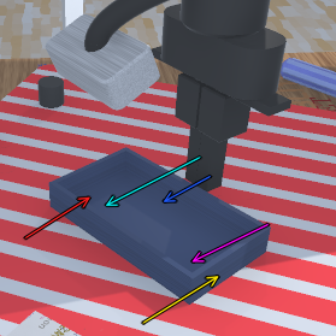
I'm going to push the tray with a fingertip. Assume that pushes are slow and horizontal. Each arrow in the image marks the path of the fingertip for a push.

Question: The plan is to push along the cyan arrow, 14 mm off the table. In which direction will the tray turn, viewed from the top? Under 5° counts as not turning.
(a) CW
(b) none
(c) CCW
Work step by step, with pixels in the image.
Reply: The push goes from (199, 157) to (106, 205).
In the image, it goes mostly left.
The center of mass is at (153, 220). Projected to the push's height, it's at (154, 212).
The push's line passes above the center of mass.
Pushing left, above the center of mass, turns it counterclockwise.
Answer: c
